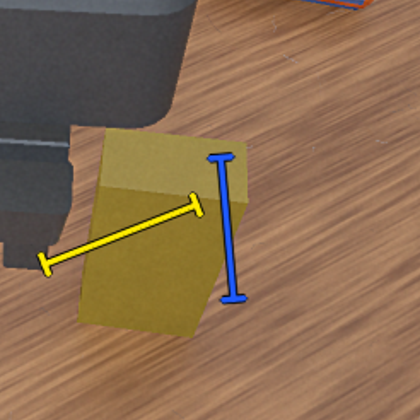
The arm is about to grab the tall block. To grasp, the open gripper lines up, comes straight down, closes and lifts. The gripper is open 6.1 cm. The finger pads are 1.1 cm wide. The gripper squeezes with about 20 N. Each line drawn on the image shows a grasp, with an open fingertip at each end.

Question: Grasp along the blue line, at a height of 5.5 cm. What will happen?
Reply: It's held firmly, and lifts cleanly.
